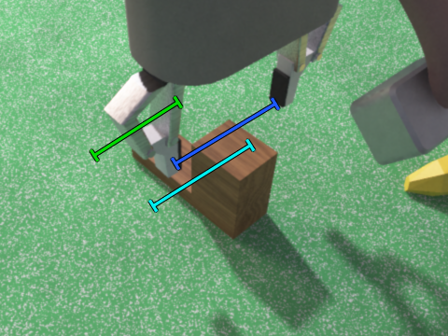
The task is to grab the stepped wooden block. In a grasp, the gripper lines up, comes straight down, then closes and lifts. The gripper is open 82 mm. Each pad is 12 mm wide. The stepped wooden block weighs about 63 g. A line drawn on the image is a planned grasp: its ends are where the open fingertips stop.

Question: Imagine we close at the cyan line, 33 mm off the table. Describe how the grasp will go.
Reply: It's held firmly, and lifts cleanly.
